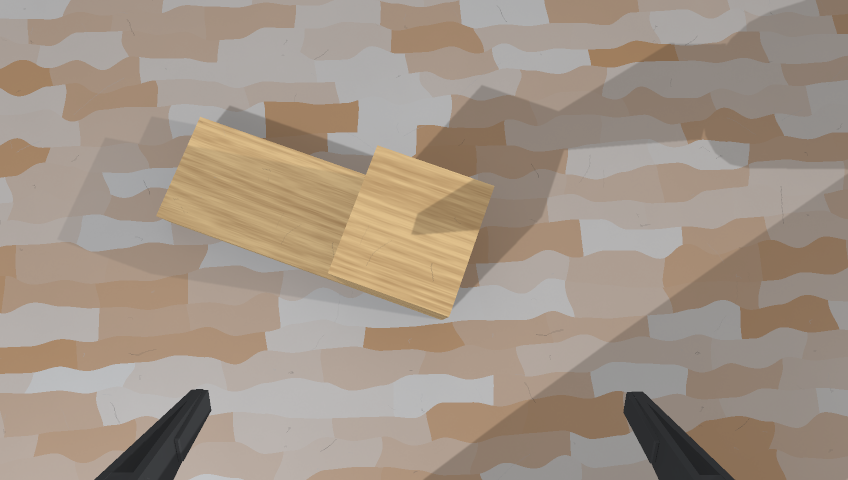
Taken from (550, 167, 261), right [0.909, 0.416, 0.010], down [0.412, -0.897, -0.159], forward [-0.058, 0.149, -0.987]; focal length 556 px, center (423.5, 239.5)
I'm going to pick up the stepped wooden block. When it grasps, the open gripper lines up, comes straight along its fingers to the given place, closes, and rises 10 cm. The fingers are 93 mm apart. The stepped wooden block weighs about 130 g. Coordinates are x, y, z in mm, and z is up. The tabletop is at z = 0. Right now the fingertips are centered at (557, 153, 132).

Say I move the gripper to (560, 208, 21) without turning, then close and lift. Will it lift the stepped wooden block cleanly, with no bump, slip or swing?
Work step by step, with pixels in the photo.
Open fingertips: (371, 254) and (584, 255)
Their height above the table: 21 mm
Way in: a finger hits the stepped wooden block at (362, 286).
Answer: No
